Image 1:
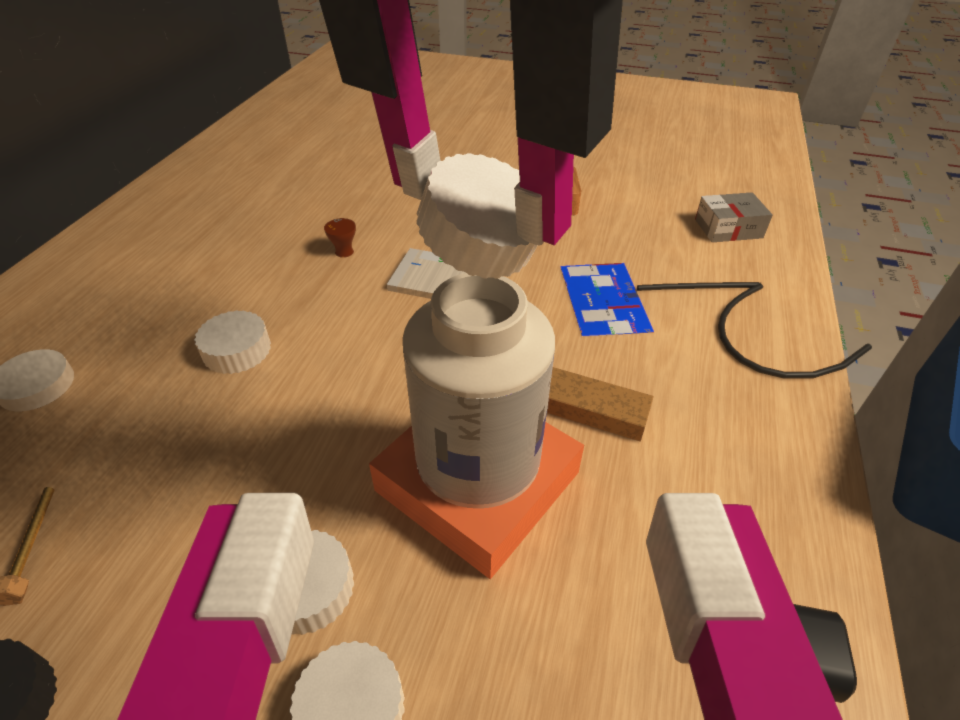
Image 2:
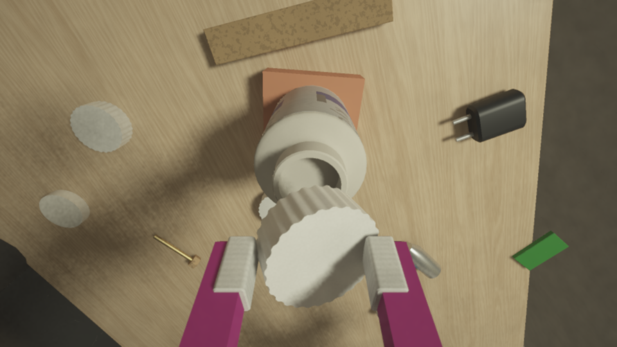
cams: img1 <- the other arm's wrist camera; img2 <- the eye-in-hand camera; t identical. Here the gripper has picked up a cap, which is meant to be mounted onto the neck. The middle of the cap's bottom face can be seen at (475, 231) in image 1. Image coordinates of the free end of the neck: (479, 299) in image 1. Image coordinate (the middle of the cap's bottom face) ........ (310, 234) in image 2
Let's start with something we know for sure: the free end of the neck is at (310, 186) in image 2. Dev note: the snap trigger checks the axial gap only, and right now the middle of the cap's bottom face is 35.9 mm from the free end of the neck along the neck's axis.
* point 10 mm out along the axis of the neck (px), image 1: (479, 281)
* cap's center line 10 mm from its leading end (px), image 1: (484, 212)
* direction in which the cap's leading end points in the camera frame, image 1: [-0.32, 0.53, 0.78]
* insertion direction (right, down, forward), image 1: [-0.01, 0.71, 0.71]
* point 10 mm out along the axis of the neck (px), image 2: (309, 196)
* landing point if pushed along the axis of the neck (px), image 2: (310, 190)
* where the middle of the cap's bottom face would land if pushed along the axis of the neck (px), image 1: (475, 303)

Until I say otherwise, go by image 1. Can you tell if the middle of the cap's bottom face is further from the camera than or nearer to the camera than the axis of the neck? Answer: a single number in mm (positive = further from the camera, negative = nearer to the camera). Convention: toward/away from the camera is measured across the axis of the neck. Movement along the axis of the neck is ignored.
-2.4

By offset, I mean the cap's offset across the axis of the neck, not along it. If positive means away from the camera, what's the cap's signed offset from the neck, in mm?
-2.4 mm

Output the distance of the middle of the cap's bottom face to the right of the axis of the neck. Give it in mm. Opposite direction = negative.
-1.5

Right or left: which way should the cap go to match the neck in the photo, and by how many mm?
Right, 1.5 mm

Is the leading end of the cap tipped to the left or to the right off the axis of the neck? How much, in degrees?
left, 19°

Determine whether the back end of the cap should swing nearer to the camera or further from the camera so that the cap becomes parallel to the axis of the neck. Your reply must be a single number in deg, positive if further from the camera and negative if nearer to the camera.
+11

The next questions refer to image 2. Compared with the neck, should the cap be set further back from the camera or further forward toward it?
Further forward
